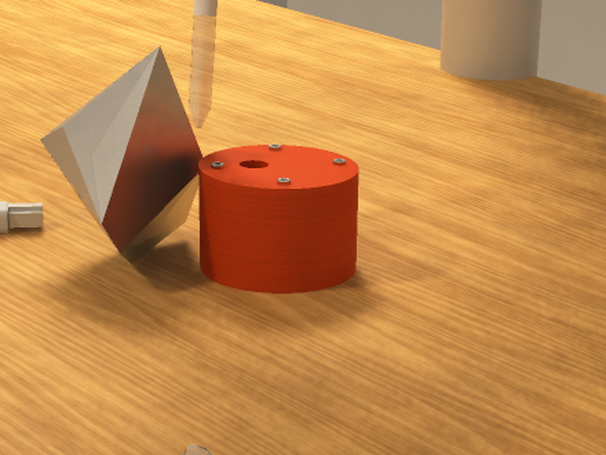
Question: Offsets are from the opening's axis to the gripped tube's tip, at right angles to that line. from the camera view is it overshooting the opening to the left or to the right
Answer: to the left
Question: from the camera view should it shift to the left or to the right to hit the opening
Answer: to the right
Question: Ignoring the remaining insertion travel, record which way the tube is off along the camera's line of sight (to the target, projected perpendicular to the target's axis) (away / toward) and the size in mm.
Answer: Away, 33.5 mm
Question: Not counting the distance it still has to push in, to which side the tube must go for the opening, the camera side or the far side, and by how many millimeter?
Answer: To the camera side, 33.5 mm.
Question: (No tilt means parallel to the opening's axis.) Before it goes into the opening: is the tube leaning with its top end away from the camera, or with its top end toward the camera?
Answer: away
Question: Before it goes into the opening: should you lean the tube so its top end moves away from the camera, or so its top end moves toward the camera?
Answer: toward
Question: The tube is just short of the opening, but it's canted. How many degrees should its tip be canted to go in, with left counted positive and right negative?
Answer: -4°
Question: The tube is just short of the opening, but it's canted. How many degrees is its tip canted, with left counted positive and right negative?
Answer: +4°
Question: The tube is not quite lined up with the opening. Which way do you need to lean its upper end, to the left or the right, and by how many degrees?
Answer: To the left, 4°
